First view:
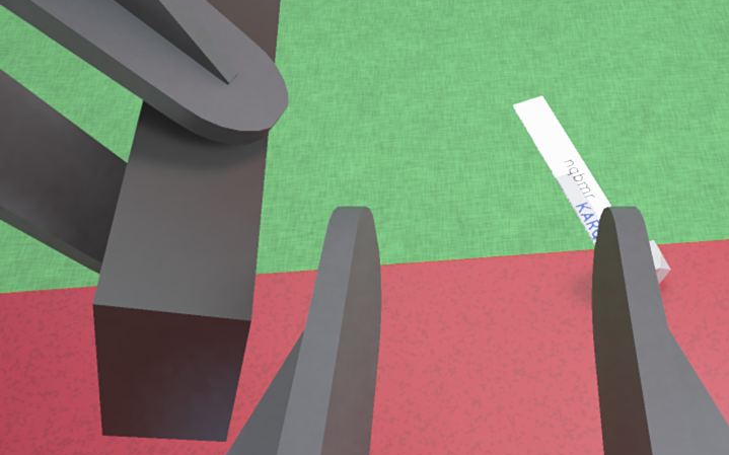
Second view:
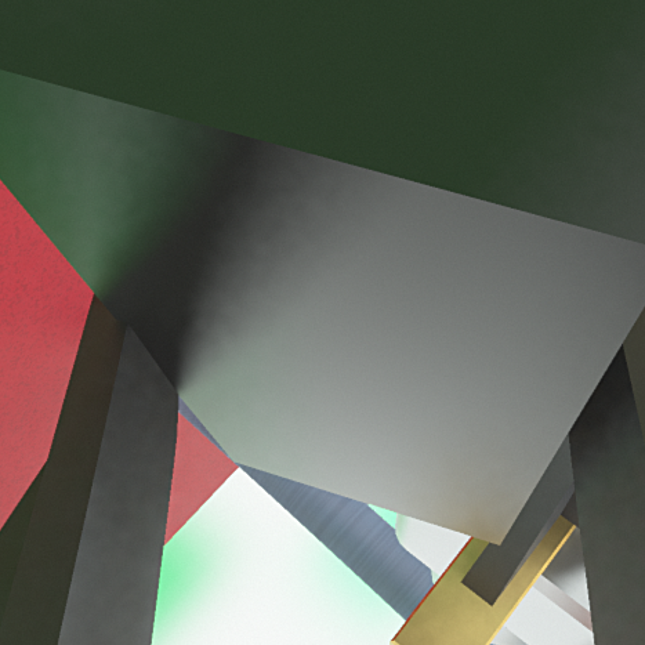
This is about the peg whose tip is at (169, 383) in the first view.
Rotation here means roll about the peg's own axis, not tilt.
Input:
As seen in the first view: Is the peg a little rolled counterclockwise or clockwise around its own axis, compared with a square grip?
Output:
Counterclockwise
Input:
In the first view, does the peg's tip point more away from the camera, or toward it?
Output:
Toward
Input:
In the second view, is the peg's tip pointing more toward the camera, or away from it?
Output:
Away
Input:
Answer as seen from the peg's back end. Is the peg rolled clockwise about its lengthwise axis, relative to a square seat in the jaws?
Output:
Yes
